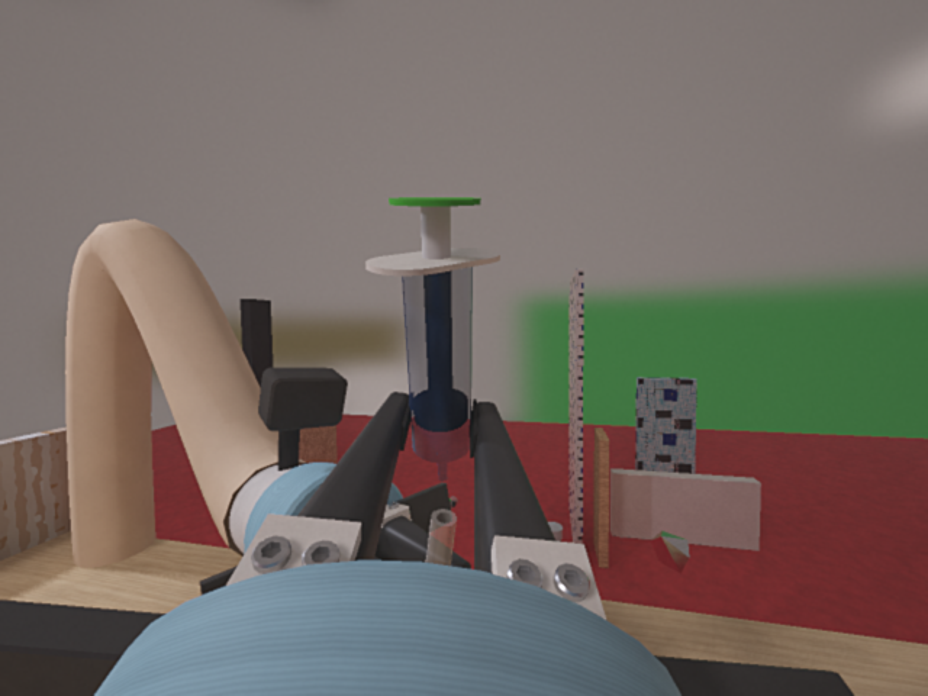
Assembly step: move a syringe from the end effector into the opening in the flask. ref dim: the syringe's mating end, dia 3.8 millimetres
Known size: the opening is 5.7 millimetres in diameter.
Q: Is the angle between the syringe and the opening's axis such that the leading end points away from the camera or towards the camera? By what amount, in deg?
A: away, 9°
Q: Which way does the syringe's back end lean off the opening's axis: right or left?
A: left
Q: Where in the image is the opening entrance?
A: [444, 517]
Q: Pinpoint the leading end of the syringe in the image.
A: [442, 478]
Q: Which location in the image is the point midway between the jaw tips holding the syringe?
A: [442, 406]
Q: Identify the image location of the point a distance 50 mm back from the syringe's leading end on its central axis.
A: [439, 348]
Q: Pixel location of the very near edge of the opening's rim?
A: [443, 523]
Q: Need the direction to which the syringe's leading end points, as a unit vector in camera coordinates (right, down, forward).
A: [0.00, 0.92, 0.39]
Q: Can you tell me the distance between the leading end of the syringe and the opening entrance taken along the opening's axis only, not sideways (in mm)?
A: 16 mm
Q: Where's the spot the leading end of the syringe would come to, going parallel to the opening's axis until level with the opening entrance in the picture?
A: [438, 517]
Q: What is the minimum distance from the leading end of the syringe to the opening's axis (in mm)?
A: 2 mm
